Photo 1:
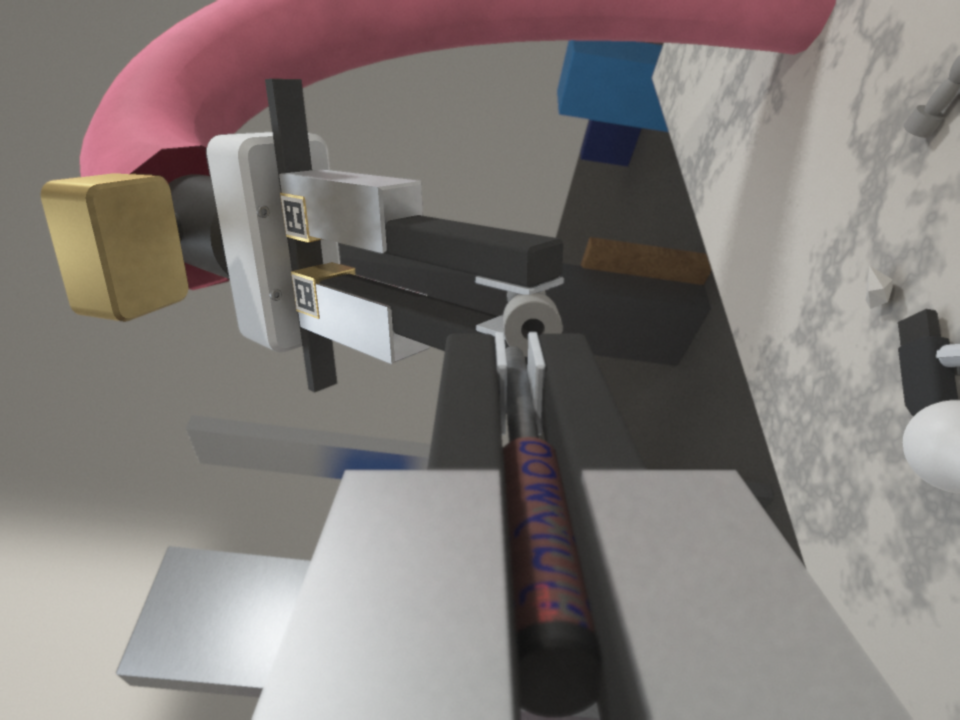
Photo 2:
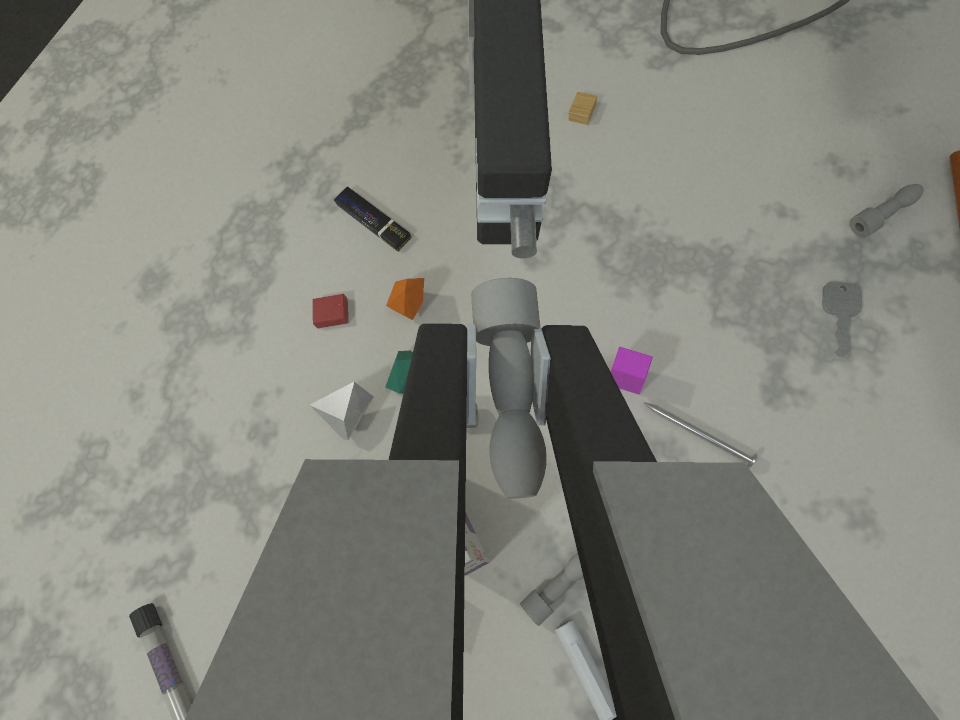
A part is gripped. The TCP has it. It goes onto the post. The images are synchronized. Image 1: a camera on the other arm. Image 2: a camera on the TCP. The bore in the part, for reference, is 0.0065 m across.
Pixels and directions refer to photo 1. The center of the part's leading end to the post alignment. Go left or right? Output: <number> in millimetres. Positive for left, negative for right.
+7
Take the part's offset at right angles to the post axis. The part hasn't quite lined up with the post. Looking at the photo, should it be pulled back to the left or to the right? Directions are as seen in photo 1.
It should be pulled back to the left.
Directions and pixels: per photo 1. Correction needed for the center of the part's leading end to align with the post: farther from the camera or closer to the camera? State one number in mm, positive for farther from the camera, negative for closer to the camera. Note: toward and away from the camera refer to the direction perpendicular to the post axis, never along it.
+4
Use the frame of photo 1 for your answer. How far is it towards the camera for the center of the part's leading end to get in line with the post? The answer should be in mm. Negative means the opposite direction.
-4
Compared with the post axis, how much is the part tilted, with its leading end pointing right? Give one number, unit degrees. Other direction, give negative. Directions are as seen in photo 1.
-1
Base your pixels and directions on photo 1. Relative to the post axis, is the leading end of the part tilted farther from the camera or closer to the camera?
closer
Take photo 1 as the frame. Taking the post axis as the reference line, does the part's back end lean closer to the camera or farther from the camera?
farther
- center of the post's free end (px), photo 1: (512, 356)
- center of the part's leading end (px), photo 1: (533, 329)
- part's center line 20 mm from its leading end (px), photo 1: (529, 310)
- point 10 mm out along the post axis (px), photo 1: (511, 343)
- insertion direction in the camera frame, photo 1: [0.00, 0.38, -0.92]
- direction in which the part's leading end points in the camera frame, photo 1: [-0.03, 0.33, -0.94]
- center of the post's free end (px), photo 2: (524, 252)
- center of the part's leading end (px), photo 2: (503, 291)
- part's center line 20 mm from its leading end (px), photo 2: (510, 370)
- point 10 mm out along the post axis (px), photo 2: (526, 290)
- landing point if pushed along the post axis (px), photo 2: (502, 264)
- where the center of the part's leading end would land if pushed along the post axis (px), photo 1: (535, 339)
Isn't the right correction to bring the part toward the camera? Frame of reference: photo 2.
Yes
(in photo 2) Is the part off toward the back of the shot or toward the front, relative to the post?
Toward the back
